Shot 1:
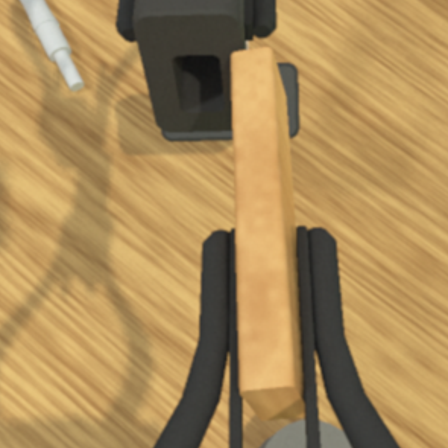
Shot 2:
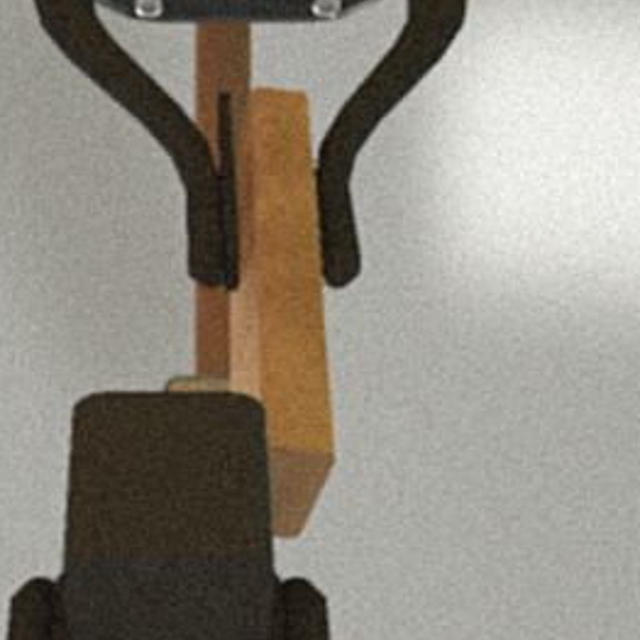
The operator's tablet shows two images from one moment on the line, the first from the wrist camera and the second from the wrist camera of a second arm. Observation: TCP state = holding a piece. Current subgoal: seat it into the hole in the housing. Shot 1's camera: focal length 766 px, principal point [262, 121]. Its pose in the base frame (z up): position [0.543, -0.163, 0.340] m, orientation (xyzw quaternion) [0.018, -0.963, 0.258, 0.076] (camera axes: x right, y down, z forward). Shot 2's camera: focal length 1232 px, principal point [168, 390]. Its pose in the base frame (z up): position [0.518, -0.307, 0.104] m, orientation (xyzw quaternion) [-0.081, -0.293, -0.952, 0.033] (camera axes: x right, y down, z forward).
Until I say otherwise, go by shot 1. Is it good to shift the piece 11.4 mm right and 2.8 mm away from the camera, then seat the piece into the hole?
No. That move goes the wrong way. Turn the piece 9.8° clockwise, as seen from its back end. Shift the piece 11.4 mm left and 2.8 mm away from the camera. Then guide it straight in.
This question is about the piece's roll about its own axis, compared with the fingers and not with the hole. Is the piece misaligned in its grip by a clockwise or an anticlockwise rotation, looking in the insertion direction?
Anticlockwise
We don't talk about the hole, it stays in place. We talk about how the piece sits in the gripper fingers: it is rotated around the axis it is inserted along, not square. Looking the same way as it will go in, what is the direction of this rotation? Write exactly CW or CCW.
CCW
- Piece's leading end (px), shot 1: [259, 77]
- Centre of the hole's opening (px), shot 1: [199, 85]
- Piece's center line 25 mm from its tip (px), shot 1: [265, 193]
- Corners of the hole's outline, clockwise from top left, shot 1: [170, 55], [219, 54], [225, 111], [181, 112]
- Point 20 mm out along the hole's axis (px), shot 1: [196, 175]
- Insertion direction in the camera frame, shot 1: [-0.02, -0.82, 0.57]
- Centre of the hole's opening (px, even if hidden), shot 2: [175, 485]
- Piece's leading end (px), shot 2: [282, 495]
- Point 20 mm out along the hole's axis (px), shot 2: [174, 344]
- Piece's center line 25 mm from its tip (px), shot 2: [275, 323]
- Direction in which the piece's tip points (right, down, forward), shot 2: [-0.02, 0.77, -0.63]
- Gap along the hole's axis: 0.3 mm
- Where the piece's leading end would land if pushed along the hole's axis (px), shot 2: [282, 497]
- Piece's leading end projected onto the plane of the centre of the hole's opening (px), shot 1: [259, 76]
